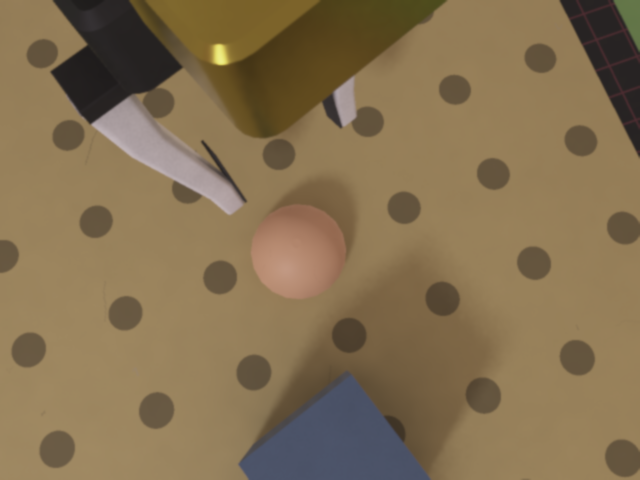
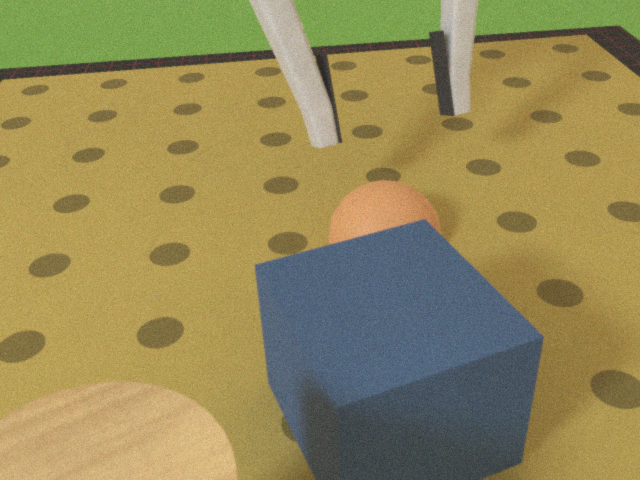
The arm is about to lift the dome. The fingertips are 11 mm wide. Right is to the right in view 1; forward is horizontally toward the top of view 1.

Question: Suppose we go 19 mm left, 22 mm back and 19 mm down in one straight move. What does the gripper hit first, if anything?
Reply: Nothing
